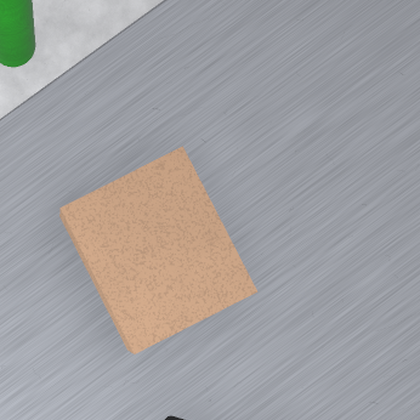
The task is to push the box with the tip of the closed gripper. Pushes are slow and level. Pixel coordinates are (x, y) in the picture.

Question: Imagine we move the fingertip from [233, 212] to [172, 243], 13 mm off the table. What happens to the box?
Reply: It slides along with almost no turn.
